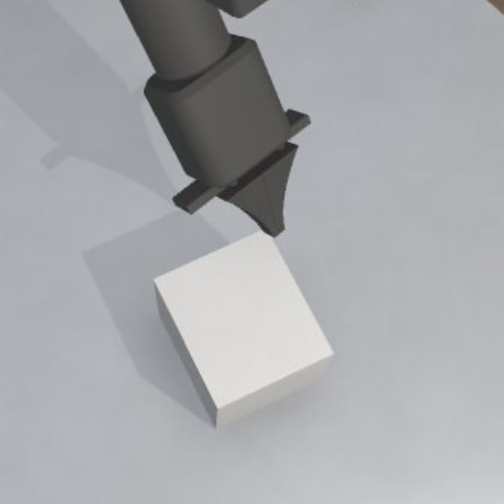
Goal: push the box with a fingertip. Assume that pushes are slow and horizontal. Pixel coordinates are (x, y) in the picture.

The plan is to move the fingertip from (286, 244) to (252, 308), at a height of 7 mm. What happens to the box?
It slides, and turns counterclockwise by about 10° (seen from above).
